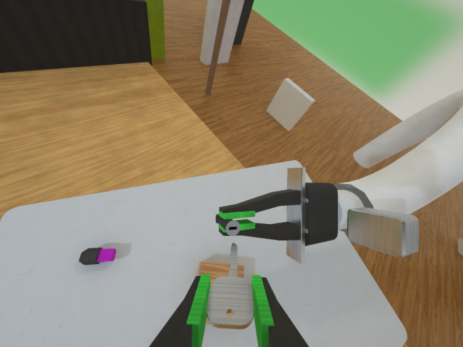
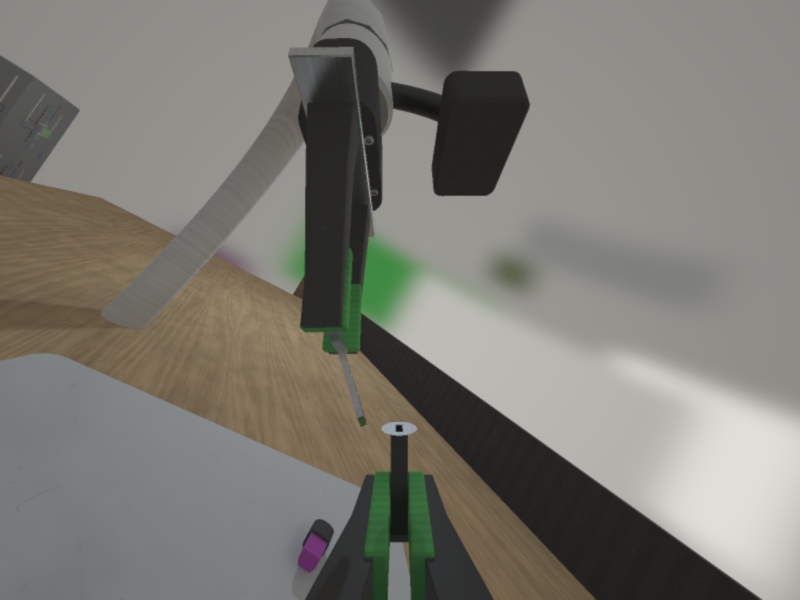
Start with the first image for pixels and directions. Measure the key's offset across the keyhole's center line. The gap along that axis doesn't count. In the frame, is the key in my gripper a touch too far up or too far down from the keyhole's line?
down
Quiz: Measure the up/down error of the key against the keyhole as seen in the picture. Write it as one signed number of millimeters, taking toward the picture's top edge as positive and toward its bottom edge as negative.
-12.5 mm
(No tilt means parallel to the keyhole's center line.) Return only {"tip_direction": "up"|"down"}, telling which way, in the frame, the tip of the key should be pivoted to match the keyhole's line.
{"tip_direction": "down"}
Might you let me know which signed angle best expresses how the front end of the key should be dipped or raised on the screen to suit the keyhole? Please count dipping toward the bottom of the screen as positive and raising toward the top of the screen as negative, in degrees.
+21°
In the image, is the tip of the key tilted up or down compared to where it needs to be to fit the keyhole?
up
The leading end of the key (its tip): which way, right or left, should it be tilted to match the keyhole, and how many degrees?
Left, 21°
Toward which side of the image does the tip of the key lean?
Right
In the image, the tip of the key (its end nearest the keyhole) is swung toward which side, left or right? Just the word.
right
